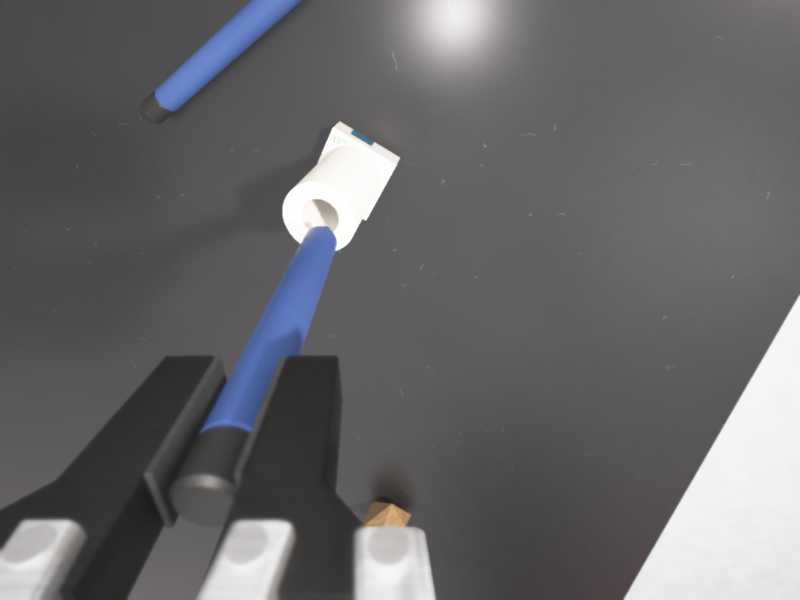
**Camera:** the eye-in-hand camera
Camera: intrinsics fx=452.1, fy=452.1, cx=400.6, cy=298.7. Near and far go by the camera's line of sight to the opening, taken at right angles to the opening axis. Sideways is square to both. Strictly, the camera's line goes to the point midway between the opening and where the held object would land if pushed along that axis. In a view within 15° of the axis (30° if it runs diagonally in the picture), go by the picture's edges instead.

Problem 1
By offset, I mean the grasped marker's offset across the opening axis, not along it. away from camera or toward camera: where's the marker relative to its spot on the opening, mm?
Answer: toward camera, 3.1 mm

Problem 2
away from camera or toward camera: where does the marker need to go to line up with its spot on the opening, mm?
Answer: away from camera, 3.1 mm

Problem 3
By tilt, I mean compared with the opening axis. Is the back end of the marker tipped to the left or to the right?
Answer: right

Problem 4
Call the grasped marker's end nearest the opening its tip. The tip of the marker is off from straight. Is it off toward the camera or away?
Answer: away

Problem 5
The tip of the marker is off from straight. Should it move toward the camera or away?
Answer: toward

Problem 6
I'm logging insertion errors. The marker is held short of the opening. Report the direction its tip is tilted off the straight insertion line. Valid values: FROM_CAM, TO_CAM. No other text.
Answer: FROM_CAM

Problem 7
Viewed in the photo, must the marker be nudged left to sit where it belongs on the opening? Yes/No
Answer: Yes

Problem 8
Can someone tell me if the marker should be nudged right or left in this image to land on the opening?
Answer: It should be nudged left.

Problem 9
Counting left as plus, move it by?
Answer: 4.1 mm
